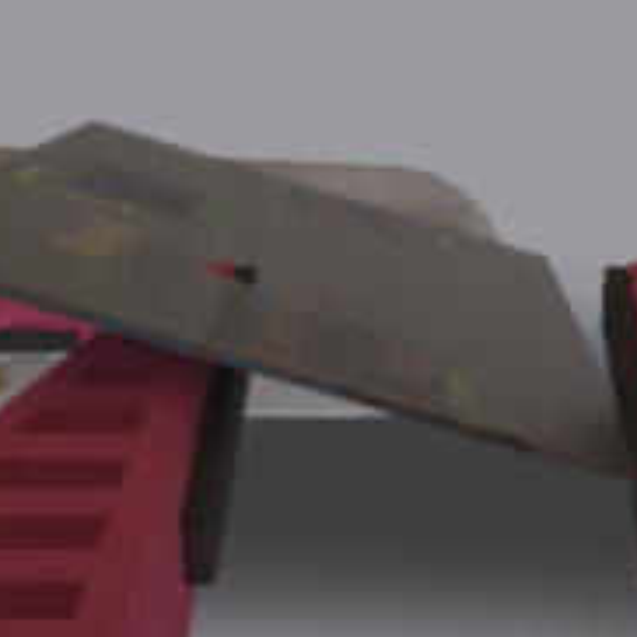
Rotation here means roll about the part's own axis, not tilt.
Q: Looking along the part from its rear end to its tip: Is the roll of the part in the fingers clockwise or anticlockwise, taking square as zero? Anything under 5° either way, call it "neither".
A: Clockwise

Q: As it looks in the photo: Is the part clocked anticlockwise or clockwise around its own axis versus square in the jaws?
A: Clockwise

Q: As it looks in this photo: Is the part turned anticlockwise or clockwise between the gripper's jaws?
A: Clockwise

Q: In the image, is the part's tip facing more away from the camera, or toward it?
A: Away

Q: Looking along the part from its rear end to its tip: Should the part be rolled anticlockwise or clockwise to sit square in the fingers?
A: Anticlockwise
